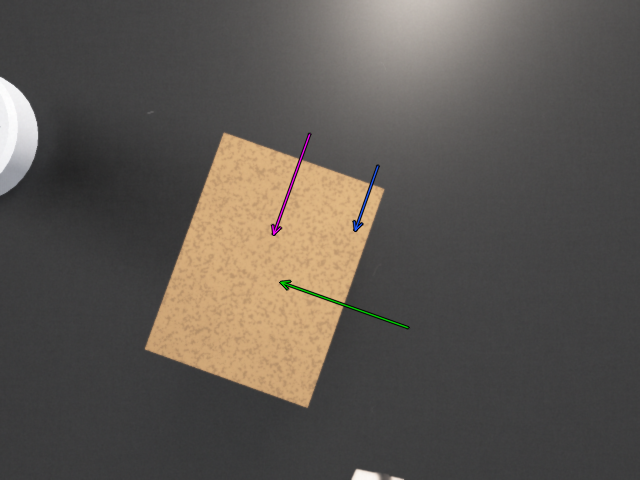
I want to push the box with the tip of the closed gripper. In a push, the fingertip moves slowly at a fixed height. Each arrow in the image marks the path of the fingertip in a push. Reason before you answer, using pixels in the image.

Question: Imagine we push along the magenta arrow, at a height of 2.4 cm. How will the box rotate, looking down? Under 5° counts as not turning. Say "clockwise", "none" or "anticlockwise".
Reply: Center of mass: (275, 265)
Path: (309, 134) to (273, 234)
Looking along the push, its line passes 0.9 cm right of the center of mass.
Pushing on the right turns it counterclockwise.
Answer: anticlockwise
